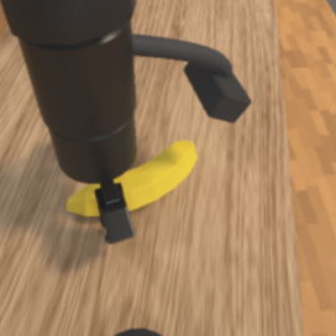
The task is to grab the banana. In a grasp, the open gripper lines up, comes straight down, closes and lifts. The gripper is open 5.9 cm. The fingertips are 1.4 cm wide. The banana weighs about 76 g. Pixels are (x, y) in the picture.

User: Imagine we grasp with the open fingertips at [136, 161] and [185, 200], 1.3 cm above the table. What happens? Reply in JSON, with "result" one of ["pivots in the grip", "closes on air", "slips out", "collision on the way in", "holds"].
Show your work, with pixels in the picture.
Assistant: Way in: clear.
The fingers overlap it by 1.8 cm from their tips.
Width at the pads: 3.6 cm
Once gripped, the pads press on it about 5° from head-on.
Weight: about 76 g
Center of mass: [142, 181], 1.6 cm horizontally from the middle of where it's gripped
The pads can hold that.
Answer: {"result": "holds"}
